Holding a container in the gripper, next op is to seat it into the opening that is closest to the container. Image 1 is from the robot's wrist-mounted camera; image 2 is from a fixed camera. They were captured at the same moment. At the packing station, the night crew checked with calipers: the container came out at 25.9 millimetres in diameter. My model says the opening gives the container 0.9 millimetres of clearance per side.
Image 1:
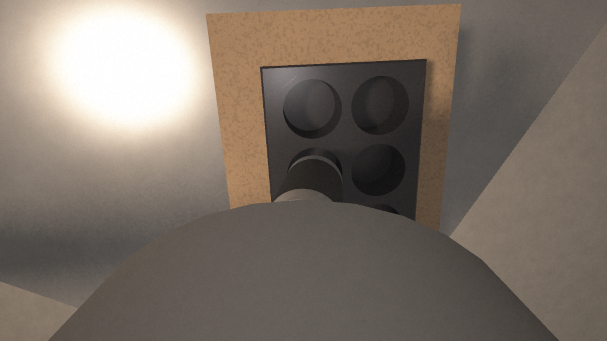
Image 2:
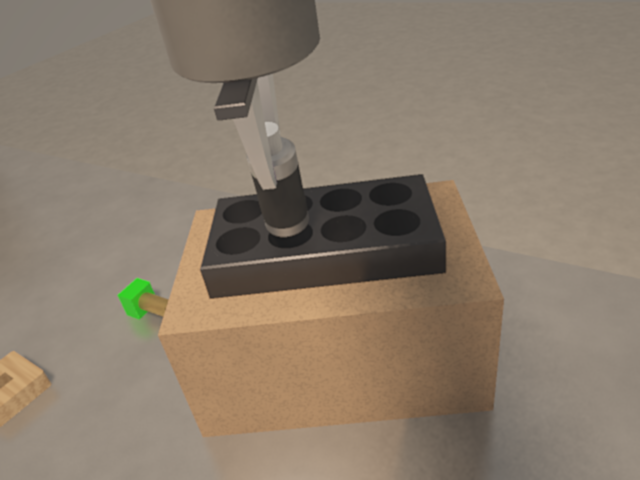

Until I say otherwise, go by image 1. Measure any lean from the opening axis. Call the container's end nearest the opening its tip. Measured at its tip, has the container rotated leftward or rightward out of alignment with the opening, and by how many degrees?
Rightward, 10°
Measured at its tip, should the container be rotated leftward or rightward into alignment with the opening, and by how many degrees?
Leftward, 10°
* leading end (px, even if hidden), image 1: (314, 180)
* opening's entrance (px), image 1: (314, 174)
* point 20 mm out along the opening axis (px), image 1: (319, 188)
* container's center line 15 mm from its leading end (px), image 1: (311, 192)
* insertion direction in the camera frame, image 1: [-0.06, -0.30, 0.95]
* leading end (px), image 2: (287, 222)
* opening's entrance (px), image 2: (290, 234)
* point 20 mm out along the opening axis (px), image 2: (284, 206)
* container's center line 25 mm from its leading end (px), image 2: (280, 191)
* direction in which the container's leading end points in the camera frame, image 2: [0.12, 0.68, 0.72]
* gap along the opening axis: 9.3 mm
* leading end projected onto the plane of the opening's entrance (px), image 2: (290, 235)
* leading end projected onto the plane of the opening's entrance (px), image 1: (312, 174)
